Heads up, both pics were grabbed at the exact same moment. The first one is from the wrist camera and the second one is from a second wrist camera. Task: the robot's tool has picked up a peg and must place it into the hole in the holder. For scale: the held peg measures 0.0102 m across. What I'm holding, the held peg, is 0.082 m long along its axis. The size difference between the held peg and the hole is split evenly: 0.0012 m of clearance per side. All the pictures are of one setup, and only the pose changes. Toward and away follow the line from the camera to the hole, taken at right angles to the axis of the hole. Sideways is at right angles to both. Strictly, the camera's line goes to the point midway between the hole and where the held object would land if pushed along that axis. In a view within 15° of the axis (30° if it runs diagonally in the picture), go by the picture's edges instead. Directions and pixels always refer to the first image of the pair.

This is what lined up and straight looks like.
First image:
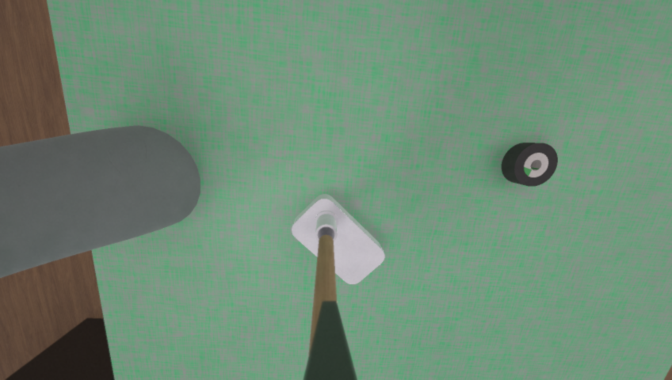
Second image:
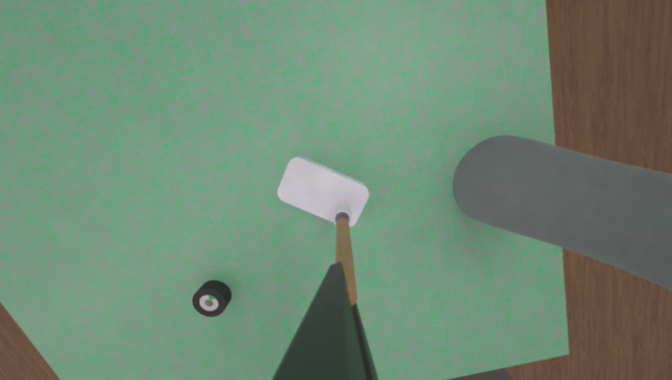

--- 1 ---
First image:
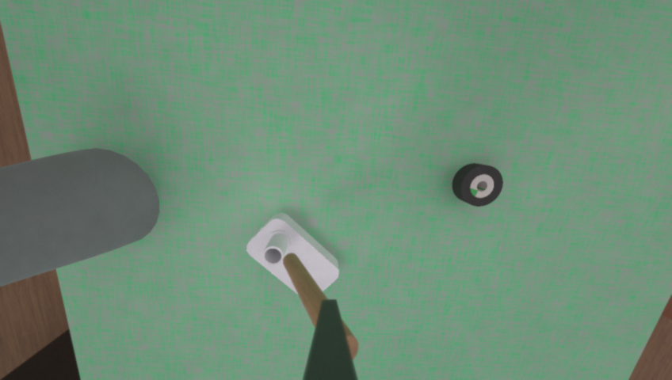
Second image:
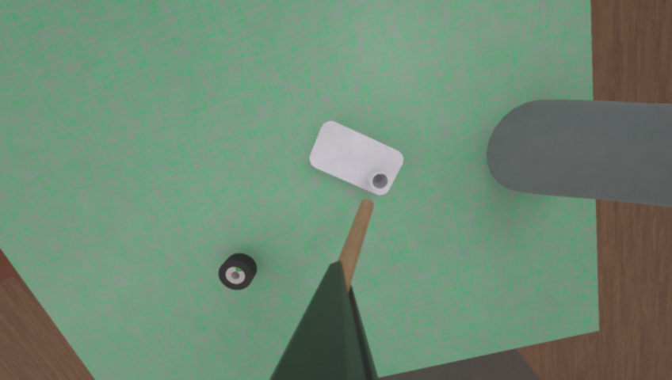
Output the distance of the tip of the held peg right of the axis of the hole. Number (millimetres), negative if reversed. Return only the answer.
12.6
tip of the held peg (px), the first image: (290, 260)

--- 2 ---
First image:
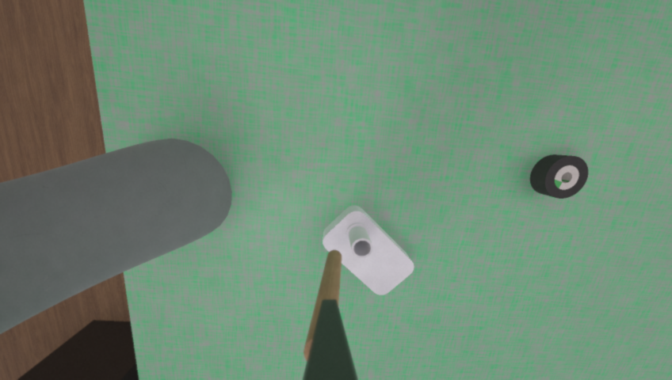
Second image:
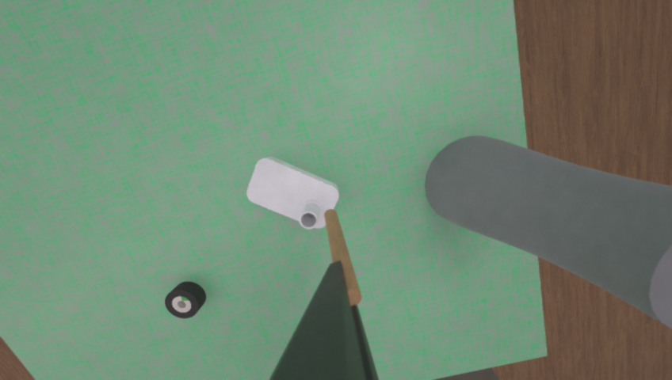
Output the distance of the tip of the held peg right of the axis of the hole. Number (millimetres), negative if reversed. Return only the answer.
-20.5
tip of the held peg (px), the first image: (334, 257)
